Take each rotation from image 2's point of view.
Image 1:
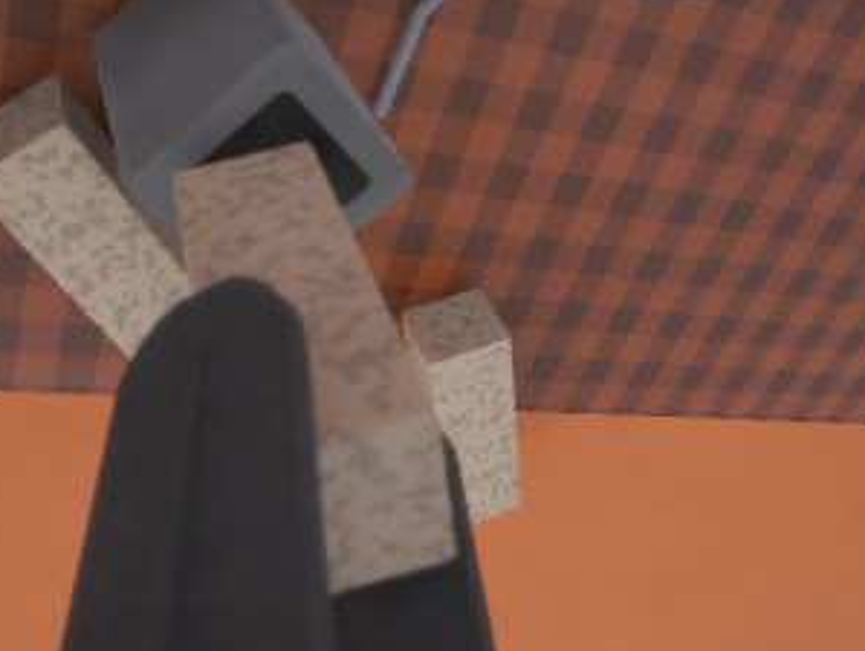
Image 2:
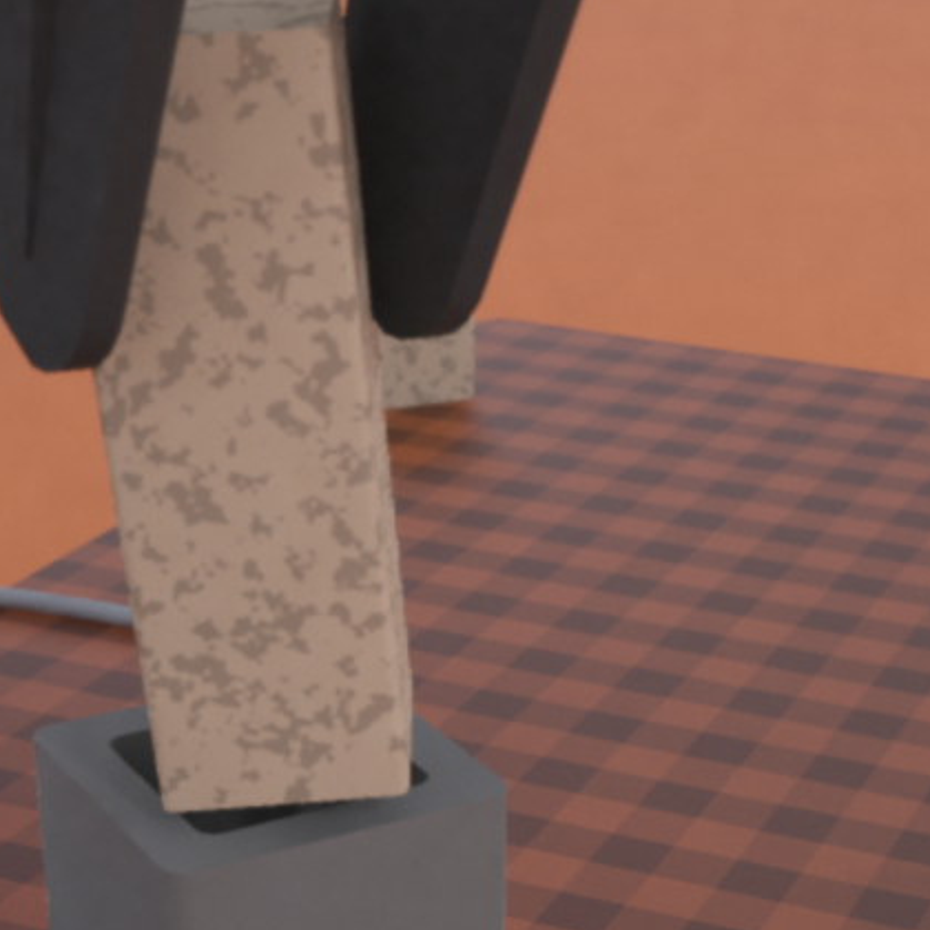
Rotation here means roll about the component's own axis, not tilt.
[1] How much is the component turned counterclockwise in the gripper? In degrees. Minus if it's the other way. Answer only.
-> -29
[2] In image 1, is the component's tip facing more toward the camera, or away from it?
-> Away
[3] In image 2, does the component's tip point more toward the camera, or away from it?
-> Away
